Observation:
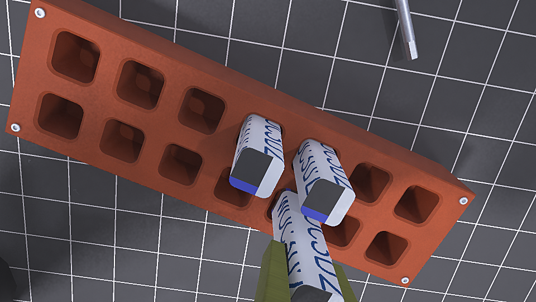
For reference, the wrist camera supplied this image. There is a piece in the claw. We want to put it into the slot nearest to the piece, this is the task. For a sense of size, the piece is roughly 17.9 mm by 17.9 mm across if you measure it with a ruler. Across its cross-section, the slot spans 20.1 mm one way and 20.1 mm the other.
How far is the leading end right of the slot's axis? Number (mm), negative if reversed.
2.1
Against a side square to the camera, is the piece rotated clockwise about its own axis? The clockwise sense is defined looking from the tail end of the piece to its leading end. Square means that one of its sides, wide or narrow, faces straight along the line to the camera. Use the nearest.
yes
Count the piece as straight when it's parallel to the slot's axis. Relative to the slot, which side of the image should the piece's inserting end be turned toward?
Right
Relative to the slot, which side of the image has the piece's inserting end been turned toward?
Left
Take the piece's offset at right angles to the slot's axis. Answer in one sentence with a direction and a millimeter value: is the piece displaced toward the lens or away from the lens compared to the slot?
It is displaced 4.1 mm toward the lens.
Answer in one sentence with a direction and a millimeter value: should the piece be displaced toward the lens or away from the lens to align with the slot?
It should be displaced 4.1 mm away from the lens.
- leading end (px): (291, 206)
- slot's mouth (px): (288, 210)
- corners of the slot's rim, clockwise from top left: (279, 188), (313, 202), (296, 231), (263, 218)
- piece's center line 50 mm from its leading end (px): (304, 268)
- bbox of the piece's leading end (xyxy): [269, 186, 314, 225]
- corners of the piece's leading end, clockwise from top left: (283, 186), (314, 198), (299, 225), (269, 213)
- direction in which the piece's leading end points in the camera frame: [-0.04, -0.35, 0.94]
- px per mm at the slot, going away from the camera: 1.6
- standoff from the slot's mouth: 3.2 mm
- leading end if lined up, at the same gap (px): (288, 213)
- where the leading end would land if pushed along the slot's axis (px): (291, 203)
